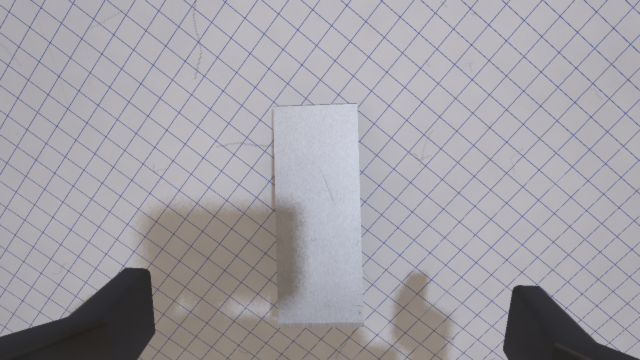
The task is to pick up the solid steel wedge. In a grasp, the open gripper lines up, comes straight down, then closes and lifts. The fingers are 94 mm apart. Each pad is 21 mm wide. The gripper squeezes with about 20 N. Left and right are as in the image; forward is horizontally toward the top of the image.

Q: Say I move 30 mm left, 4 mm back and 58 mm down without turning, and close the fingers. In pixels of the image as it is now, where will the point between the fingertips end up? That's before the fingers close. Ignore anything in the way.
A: (255, 236)

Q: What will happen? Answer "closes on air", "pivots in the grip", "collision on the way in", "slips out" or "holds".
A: holds
